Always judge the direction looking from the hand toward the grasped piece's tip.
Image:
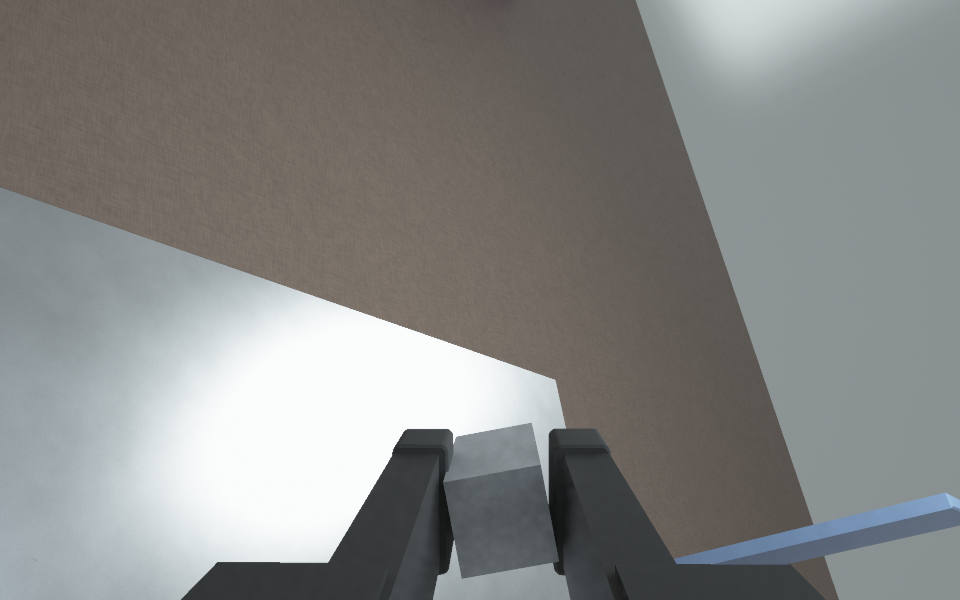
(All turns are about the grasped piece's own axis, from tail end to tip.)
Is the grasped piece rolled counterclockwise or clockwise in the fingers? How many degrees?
Counterclockwise, 10 degrees
